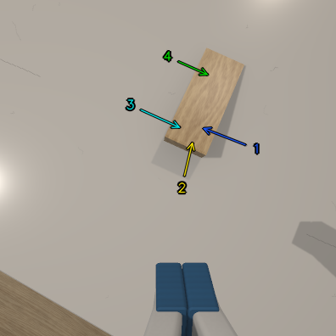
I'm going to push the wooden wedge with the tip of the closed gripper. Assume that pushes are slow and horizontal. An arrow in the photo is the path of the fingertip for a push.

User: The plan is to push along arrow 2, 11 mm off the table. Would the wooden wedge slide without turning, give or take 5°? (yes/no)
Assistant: yes

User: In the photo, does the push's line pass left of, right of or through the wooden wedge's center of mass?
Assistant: Through it

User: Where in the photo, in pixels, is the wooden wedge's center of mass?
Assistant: (199, 113)

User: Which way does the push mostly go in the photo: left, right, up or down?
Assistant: up
